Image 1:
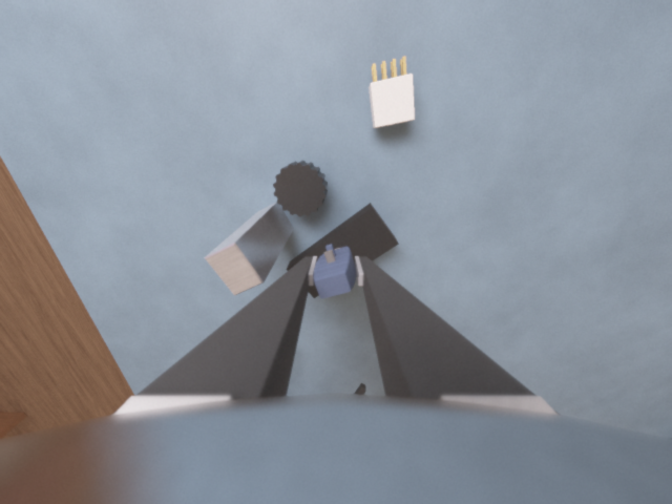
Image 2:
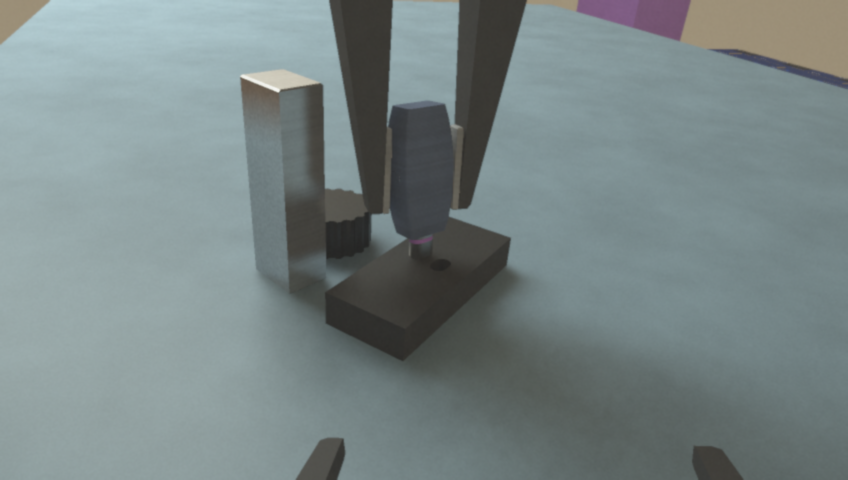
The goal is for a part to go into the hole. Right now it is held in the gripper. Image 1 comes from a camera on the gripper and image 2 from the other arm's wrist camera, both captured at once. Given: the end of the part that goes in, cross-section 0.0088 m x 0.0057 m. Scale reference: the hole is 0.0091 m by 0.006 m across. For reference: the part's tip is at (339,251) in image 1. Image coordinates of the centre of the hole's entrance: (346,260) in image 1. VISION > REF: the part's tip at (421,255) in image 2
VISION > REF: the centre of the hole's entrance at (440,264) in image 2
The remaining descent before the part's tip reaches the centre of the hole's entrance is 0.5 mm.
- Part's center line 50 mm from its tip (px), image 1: (333,282)
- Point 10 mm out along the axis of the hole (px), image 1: (346,267)
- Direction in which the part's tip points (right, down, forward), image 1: [0.07, -0.30, 0.95]
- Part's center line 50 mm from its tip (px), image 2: (419,116)
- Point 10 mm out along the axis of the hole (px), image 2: (442,240)
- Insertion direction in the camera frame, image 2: [-0.07, 0.87, 0.49]
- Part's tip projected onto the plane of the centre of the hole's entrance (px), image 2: (421,256)
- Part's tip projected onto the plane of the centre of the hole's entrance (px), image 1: (339,251)

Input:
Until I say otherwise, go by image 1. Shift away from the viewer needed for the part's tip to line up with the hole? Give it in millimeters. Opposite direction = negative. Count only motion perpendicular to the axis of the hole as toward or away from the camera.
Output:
7.0

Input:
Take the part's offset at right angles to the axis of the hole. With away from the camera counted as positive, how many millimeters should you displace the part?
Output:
7.0 mm

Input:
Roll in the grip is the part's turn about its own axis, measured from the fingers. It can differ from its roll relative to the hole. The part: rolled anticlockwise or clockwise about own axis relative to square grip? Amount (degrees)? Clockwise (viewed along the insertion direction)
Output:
Anticlockwise, 18 degrees

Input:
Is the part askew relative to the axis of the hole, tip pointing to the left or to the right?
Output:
Right

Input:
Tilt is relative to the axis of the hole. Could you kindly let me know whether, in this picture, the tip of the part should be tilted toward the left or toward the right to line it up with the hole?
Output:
The tip should be tilted toward the left.

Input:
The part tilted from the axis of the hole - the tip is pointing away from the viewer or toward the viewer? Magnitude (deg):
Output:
Away, 8 degrees

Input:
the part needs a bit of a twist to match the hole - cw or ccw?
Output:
ccw

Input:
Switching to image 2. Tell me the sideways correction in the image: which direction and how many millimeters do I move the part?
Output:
Right, 7.2 mm

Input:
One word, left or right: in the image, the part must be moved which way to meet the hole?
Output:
right
